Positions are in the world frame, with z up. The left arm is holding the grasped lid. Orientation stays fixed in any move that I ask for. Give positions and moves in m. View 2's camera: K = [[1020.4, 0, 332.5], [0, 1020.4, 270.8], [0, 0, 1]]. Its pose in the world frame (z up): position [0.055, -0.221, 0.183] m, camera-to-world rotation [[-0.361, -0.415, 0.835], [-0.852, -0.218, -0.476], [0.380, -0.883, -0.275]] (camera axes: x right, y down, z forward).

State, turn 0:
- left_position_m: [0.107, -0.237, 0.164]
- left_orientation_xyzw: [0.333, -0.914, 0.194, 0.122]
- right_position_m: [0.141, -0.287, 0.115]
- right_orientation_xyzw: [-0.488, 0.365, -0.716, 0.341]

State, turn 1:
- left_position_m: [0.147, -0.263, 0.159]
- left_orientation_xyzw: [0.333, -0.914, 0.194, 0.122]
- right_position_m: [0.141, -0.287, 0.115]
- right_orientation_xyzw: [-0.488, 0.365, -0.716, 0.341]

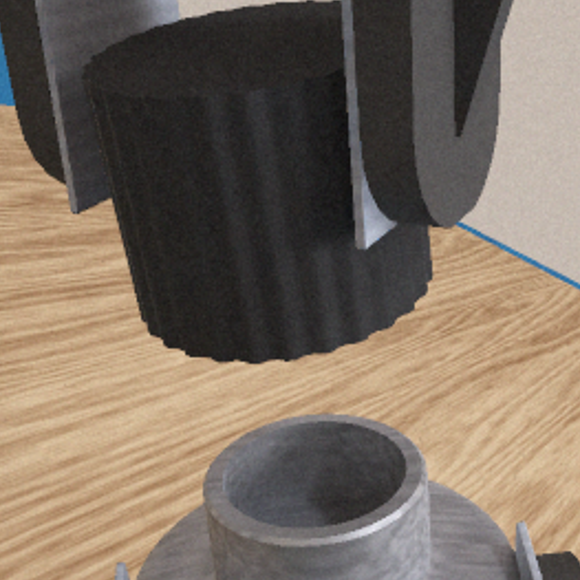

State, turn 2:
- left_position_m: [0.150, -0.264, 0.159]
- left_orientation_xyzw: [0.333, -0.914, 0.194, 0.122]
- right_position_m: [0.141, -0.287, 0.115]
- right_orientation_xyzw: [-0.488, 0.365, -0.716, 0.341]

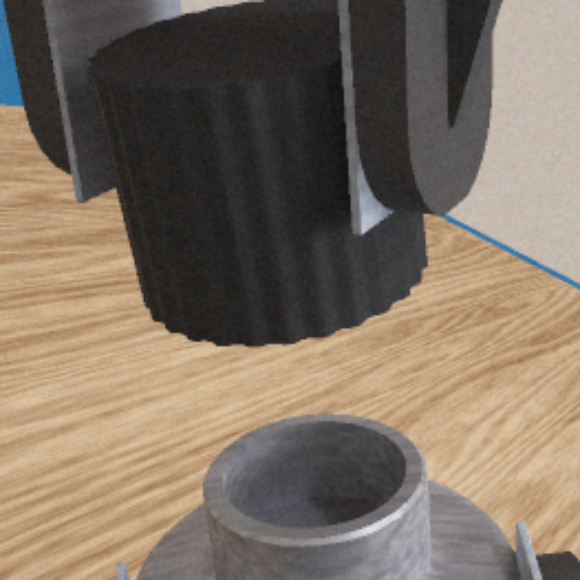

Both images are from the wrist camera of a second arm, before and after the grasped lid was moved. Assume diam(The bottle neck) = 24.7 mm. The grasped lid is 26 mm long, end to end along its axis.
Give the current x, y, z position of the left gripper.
[0.150, -0.264, 0.159]

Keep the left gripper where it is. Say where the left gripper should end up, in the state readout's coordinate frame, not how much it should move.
[0.150, -0.264, 0.159]

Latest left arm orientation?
[0.333, -0.914, 0.194, 0.122]
